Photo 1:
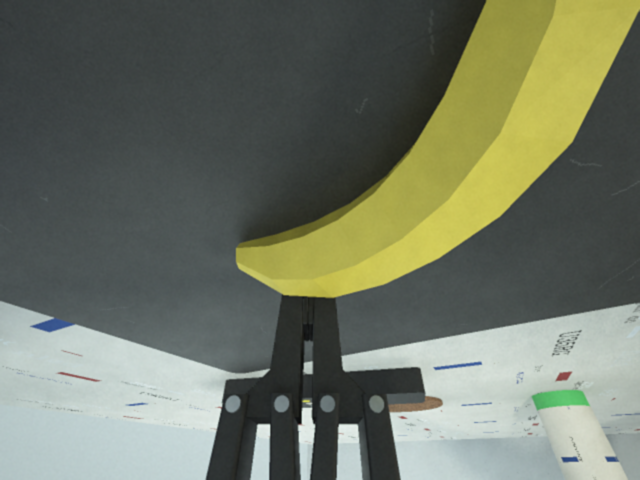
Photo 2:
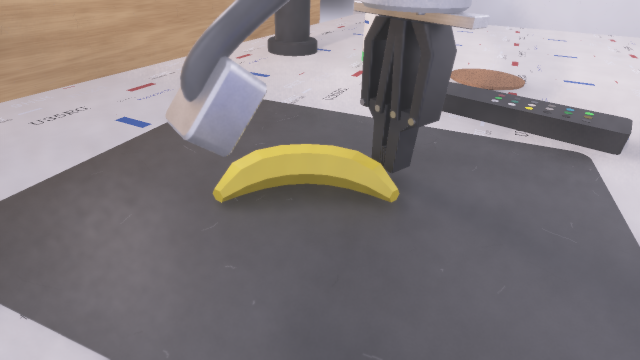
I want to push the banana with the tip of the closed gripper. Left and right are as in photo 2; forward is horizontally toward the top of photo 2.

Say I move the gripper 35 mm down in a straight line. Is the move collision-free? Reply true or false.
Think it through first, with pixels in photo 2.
Path of the gripper's tip: (390, 164) to (384, 202)
Height above the table: 9 mm to -26 mm
After 10 mm, a finger hits the table at (378, 178).
Answer: false
